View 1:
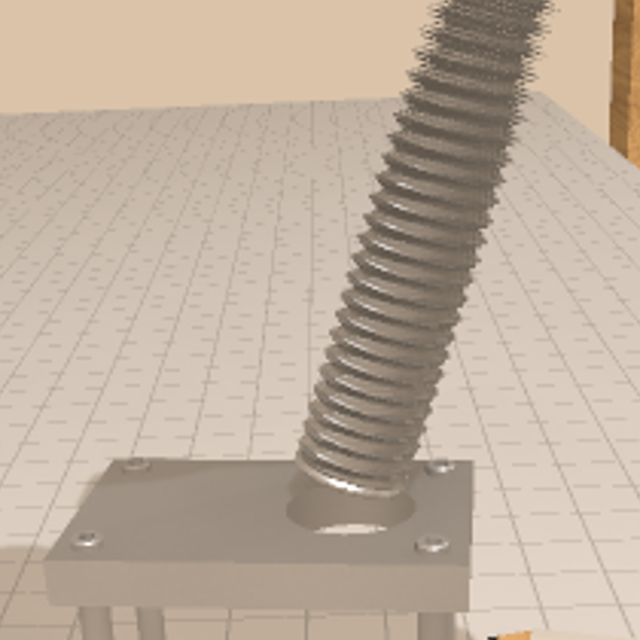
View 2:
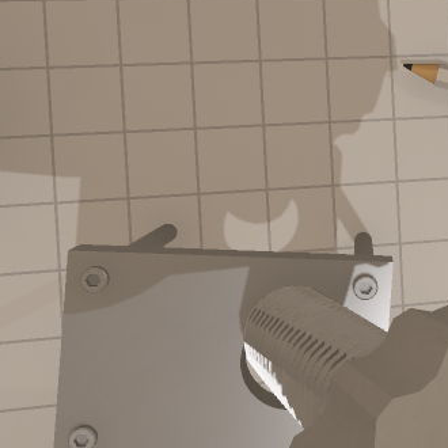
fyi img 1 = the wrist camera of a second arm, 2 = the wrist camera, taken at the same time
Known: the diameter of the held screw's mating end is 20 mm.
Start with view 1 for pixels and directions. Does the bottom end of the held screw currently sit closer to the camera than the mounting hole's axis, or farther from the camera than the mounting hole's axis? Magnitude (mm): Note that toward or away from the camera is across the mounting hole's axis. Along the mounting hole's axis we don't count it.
7 mm farther
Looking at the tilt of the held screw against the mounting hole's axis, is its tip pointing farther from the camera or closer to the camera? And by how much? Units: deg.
1° closer
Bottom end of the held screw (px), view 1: [349, 475]
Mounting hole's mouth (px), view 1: [350, 507]
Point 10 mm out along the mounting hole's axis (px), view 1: [348, 449]
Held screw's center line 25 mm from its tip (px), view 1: [392, 334]
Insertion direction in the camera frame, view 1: [0.04, 0.92, 0.38]
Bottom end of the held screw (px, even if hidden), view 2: [290, 331]
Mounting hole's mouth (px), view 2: [293, 359]
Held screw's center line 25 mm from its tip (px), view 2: [323, 359]
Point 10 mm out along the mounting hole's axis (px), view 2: [289, 374]
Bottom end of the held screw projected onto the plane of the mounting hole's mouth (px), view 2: [291, 327]
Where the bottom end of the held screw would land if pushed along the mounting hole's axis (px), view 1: [350, 491]
